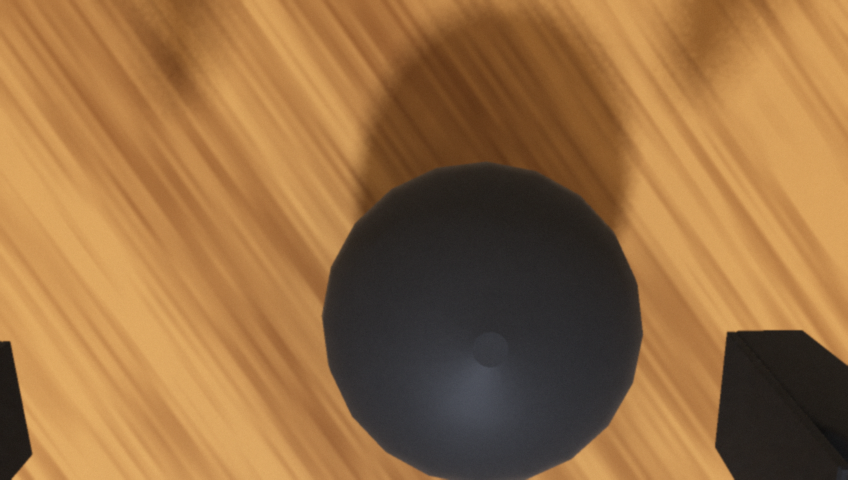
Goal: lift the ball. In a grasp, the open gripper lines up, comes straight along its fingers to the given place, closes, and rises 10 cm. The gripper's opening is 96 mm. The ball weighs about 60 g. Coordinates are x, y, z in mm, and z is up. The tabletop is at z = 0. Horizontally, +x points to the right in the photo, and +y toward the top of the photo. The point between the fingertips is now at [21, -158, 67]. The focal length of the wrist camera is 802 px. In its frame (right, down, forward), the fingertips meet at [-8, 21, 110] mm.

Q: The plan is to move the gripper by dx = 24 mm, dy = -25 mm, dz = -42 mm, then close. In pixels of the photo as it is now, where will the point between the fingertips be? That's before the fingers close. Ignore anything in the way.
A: [513, 469]

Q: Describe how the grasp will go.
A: A finger catches its edge, and pushes it aside.
